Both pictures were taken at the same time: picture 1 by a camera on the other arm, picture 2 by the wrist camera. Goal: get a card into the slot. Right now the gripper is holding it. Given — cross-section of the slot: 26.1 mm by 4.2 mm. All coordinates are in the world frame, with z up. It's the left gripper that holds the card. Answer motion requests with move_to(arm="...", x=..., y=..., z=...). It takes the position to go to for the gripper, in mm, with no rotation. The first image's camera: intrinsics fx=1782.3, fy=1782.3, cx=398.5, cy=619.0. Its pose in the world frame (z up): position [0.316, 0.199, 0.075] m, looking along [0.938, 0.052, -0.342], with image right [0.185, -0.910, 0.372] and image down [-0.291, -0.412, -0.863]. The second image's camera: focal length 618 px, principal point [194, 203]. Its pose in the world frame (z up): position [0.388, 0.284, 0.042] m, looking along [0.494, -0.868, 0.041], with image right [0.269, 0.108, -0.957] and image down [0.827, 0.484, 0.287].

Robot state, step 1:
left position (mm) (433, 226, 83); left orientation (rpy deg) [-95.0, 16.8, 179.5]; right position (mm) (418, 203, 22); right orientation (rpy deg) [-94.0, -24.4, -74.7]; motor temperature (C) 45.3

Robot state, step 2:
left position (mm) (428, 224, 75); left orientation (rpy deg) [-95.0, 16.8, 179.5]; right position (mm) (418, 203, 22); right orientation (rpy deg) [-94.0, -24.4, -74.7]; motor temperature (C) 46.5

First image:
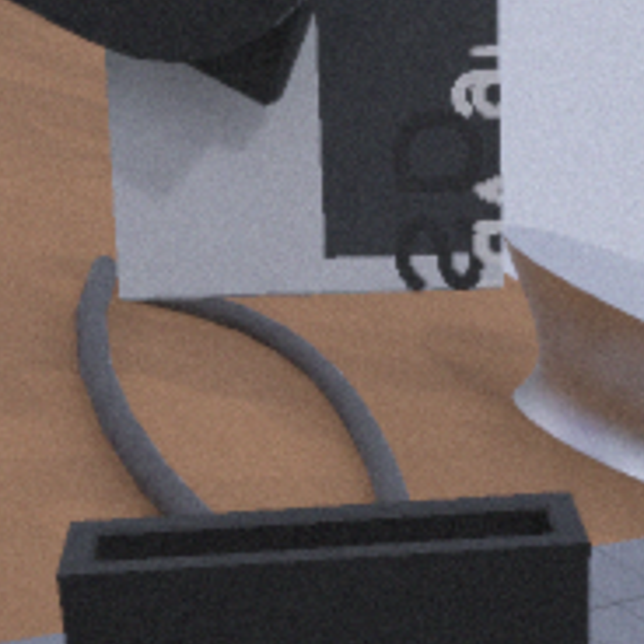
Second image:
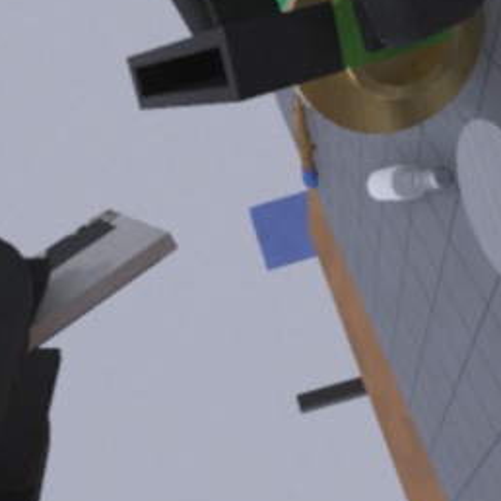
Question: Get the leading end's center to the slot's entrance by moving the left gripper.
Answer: move_to(arm="left", x=414, y=216, z=66)
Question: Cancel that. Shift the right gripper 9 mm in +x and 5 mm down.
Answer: move_to(arm="right", x=427, y=203, z=17)
